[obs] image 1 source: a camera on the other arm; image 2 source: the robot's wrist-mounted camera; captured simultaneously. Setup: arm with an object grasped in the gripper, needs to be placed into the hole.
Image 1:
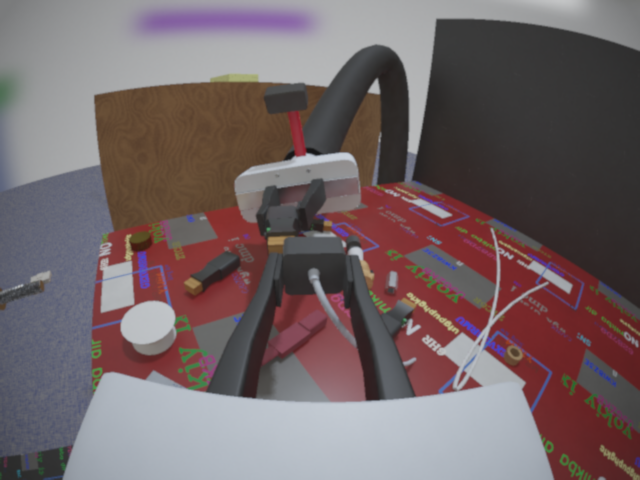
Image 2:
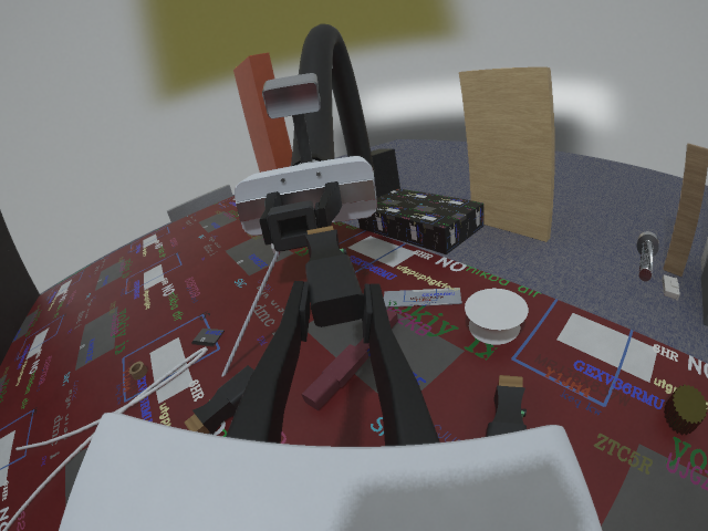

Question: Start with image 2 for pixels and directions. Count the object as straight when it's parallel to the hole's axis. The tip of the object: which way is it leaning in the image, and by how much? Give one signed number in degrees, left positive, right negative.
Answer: 4.0°
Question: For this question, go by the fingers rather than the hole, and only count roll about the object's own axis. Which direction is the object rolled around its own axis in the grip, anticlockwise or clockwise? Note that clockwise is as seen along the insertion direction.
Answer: Anticlockwise
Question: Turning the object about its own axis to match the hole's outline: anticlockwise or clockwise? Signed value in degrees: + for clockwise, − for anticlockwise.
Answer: -0.7
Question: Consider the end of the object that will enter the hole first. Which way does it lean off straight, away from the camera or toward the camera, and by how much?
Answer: Toward the camera, 10.7°
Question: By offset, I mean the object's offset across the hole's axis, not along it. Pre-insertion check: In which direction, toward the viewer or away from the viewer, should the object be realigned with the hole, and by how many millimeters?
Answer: Toward the viewer, 1.4 mm
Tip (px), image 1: [281, 251]
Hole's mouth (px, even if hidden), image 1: [311, 254]
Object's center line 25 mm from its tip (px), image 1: [282, 235]
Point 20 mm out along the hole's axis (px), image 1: [309, 235]
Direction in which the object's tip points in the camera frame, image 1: [0.12, 0.38, -0.92]
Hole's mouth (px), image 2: [293, 227]
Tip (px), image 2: [320, 234]
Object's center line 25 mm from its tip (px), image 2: [325, 255]
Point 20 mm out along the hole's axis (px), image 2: [292, 237]
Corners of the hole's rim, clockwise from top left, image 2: [278, 221], [305, 216], [308, 233], [281, 238]
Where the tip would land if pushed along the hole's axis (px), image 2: [320, 229]
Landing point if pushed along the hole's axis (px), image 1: [281, 261]
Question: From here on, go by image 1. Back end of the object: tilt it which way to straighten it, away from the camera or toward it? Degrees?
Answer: Toward the camera, 11.2°
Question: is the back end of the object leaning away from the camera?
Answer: yes
